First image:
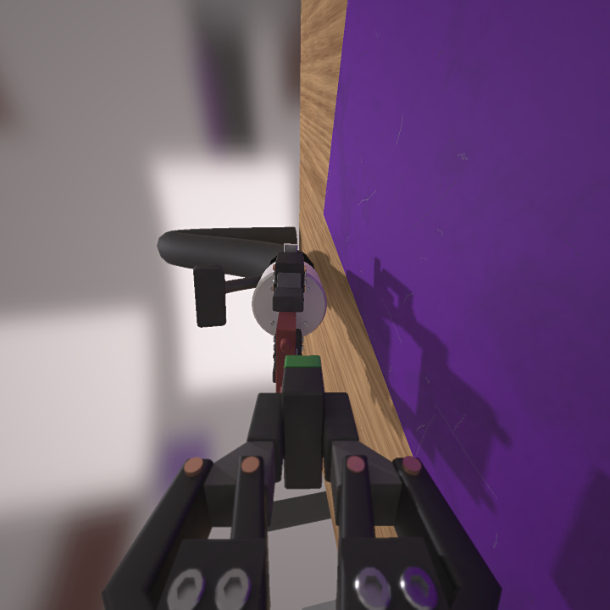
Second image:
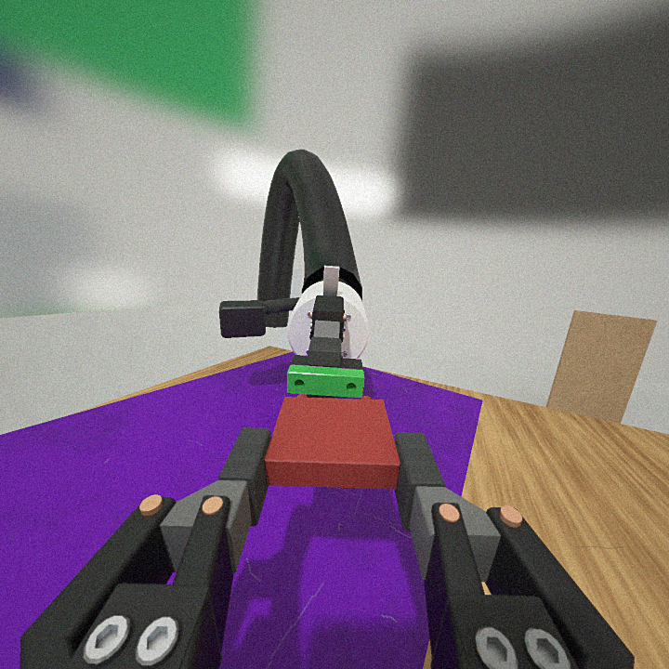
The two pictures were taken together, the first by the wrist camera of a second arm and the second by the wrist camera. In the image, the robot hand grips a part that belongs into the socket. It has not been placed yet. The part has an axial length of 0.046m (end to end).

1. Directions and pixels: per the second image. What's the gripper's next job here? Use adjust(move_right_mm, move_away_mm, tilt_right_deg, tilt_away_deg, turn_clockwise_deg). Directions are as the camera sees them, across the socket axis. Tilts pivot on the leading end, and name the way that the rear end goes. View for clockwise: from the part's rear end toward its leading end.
adjust(-5.0, 9.7, 0, 2, 2)
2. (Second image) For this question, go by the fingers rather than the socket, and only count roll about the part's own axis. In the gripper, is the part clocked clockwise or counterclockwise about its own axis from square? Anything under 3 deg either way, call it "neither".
neither
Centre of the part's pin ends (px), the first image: (285, 372)
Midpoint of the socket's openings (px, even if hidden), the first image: (303, 399)
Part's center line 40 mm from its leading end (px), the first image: (287, 339)
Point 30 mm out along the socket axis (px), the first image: (303, 362)
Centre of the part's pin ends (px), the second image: (334, 399)
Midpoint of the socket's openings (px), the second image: (325, 385)
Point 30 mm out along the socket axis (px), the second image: (322, 418)
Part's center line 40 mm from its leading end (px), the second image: (332, 462)
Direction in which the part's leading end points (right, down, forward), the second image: [0.01, -0.34, 0.94]
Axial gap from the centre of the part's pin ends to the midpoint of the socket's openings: 28 mm
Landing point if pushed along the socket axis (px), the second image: (335, 371)
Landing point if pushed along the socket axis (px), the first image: (281, 408)
